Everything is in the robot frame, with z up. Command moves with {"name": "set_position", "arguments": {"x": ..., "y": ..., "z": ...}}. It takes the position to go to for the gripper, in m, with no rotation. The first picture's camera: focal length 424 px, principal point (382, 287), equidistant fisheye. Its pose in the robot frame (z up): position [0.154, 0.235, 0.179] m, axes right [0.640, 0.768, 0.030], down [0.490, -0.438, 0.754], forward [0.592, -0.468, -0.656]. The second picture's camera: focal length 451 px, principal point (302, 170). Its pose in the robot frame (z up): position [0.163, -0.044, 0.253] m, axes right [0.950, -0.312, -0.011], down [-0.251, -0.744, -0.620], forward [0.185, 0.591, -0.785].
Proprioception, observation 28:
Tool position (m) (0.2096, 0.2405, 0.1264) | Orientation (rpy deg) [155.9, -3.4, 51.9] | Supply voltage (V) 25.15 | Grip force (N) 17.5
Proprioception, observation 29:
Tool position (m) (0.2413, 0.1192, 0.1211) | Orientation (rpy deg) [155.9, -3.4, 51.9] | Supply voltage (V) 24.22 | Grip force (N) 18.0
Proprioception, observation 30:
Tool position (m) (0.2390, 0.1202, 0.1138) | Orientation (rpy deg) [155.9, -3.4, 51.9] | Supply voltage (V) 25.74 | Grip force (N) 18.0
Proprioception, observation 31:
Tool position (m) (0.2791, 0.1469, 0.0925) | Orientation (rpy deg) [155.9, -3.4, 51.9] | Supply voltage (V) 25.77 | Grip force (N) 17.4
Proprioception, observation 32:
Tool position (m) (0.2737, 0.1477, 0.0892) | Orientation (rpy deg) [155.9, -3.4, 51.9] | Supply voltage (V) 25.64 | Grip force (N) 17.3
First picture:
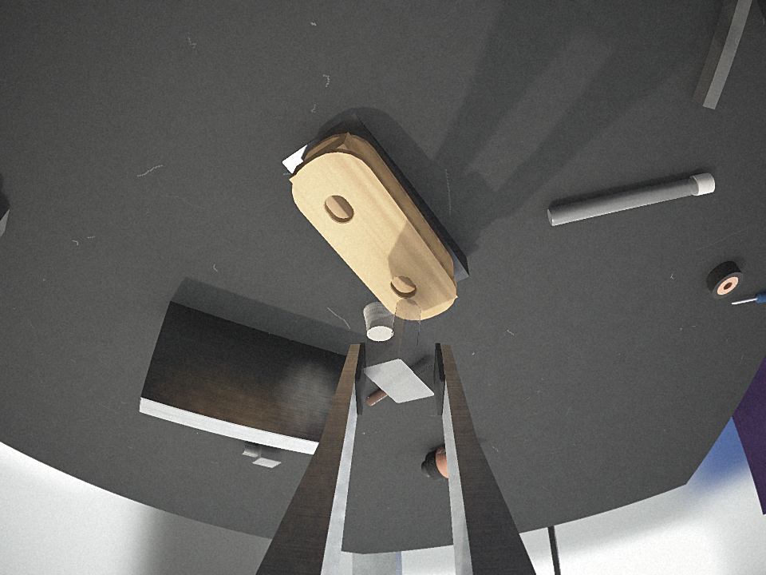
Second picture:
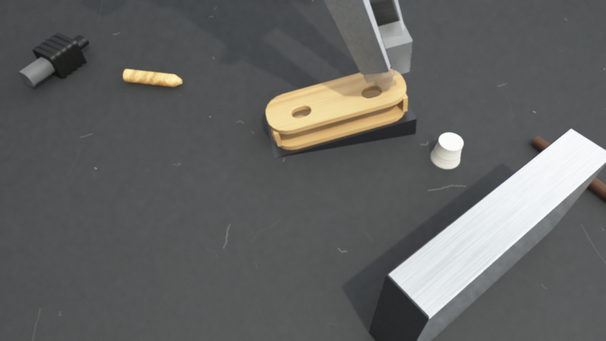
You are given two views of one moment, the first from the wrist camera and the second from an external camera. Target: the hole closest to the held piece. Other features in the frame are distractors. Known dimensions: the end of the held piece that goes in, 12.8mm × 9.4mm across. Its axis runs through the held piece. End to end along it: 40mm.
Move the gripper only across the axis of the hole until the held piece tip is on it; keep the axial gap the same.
{"name": "set_position", "arguments": {"x": 0.2664, "y": 0.1501, "z": 0.0880}}

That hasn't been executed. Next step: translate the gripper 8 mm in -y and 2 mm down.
{"name": "set_position", "arguments": {"x": 0.2737, "y": 0.1397, "z": 0.0872}}
